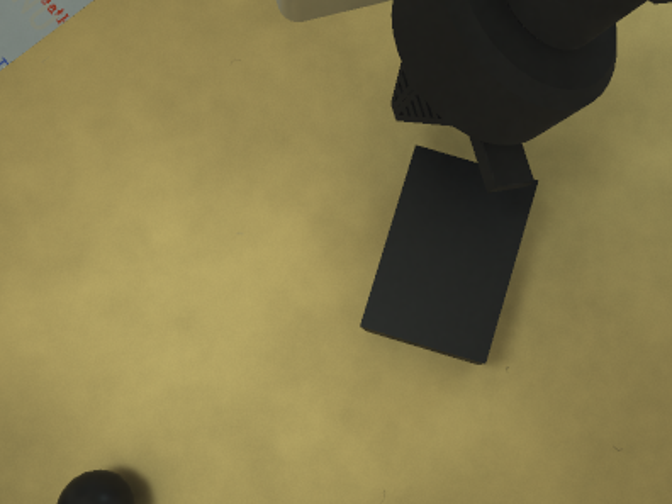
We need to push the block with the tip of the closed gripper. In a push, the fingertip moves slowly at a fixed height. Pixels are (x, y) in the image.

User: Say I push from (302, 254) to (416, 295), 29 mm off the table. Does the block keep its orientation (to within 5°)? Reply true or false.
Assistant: false
